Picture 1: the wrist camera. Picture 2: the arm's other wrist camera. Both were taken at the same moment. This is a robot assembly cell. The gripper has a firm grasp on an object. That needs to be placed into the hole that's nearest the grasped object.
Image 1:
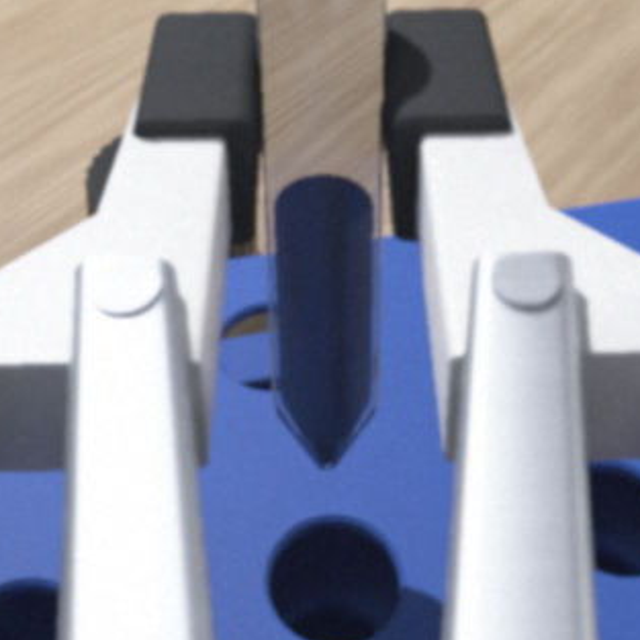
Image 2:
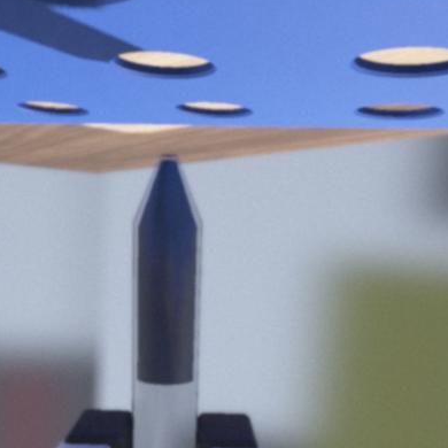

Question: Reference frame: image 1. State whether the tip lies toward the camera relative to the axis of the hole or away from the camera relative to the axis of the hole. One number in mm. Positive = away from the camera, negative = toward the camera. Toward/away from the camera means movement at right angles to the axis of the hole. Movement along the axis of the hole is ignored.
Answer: 6.3

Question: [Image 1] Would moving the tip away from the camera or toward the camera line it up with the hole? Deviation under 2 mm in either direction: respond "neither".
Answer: toward

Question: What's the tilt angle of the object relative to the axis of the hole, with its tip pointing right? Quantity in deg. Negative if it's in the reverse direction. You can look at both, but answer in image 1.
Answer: 2

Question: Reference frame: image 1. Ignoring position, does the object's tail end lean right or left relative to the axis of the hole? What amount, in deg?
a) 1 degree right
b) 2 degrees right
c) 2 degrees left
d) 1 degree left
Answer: c

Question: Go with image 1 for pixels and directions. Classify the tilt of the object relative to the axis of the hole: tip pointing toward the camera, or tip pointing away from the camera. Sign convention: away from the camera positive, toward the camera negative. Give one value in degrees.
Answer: 0
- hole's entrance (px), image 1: (334, 578)
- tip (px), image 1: (326, 459)
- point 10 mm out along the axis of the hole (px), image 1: (338, 520)
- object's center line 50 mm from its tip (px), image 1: (322, 97)
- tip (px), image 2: (168, 155)
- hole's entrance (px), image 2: (163, 66)
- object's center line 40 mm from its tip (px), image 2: (164, 396)
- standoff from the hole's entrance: 11.6 mm
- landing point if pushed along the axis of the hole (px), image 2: (173, 77)
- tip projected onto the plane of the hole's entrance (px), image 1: (323, 526)
